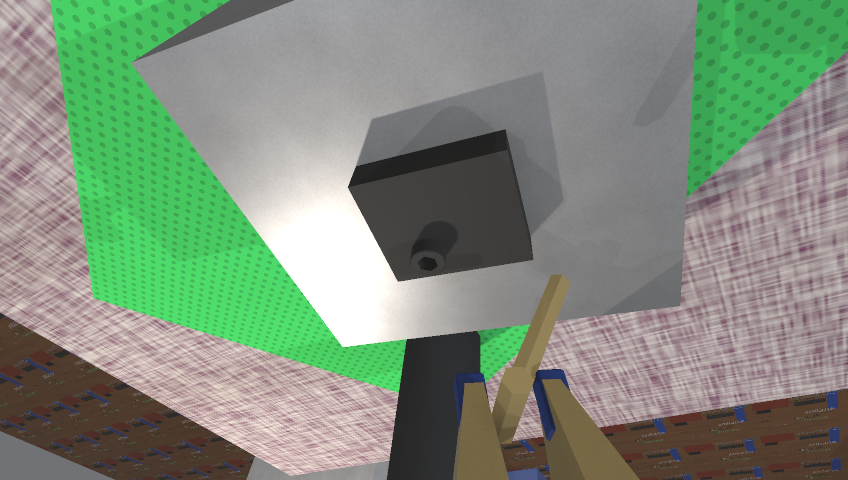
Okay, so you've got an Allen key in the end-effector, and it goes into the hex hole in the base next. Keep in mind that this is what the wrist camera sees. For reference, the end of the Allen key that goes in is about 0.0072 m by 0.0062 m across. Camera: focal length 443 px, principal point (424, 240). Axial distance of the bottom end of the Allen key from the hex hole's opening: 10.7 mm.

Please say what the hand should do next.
Tilt the Allen key's rear end 21 degrees right and 5 degrees farther from the camera, pivoting on its tip. Roll it 20 degrees counterclockwise, as seen from its rear end. Move the Allen key 44.2 mm left and 2.1 mm farther from the camera. Then guide it straight in.
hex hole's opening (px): (427, 264)
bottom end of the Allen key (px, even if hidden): (559, 281)
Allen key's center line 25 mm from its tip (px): (537, 336)
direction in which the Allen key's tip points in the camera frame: [0.46, -0.57, 0.69]
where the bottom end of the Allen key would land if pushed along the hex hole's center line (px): (555, 258)
